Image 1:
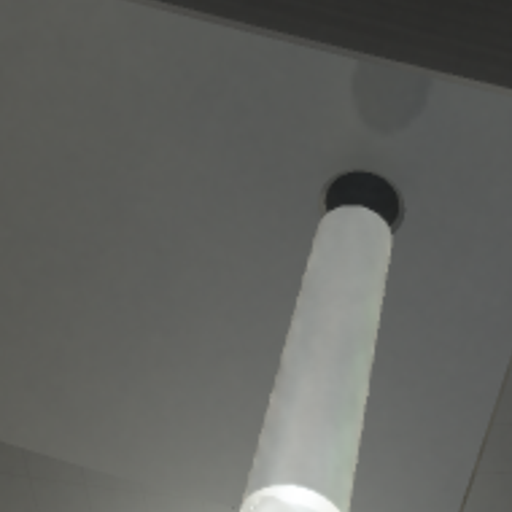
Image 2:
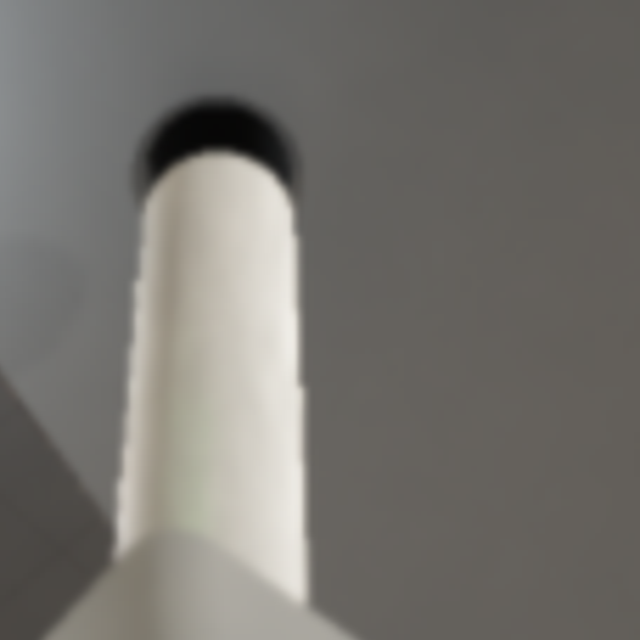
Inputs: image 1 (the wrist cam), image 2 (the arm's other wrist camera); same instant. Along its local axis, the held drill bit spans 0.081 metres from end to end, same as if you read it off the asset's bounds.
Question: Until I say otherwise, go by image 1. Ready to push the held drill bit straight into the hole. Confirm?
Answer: Yes. It's lined up and straight, so guide it straight in.
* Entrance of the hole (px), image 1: (361, 207)
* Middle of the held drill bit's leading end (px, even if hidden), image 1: (355, 234)
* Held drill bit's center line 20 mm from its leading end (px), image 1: (324, 374)
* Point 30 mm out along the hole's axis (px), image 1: (313, 418)
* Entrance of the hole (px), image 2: (217, 179)
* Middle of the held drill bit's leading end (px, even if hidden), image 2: (218, 219)
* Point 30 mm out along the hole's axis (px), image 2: (211, 500)
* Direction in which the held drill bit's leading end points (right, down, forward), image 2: [0.00, -0.60, 0.80]
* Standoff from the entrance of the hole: 4.8 mm
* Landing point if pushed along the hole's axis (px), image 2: (219, 178)
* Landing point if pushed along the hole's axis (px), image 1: (361, 208)

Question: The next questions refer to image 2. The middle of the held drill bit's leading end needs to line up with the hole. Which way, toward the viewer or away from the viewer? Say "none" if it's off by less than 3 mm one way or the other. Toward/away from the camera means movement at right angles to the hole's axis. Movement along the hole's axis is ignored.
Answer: none

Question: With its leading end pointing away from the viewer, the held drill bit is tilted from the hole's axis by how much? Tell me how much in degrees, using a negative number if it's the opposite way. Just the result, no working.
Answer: 0
